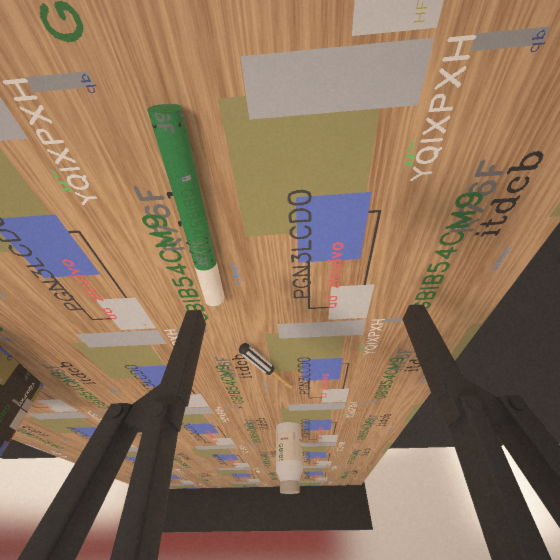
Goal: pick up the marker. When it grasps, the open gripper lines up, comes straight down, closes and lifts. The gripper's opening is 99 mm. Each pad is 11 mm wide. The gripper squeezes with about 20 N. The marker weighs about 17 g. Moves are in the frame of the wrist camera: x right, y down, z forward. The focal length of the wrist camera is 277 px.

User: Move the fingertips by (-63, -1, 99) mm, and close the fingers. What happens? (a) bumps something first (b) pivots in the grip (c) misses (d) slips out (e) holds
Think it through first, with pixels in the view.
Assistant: Open fingertips: (161, 300) and (277, 297)
Their height above the table: 7 mm
Way in: clear.
The fingers overlap it by 9 mm from their tips.
Width at the pads: 15 mm
Once gripped, the pads press on it head-on.
Weight: about 17 g
Center of mass: (196, 229), 69 mm horizontally from the middle of where it's gripped
The pads can hold that.
Answer: e
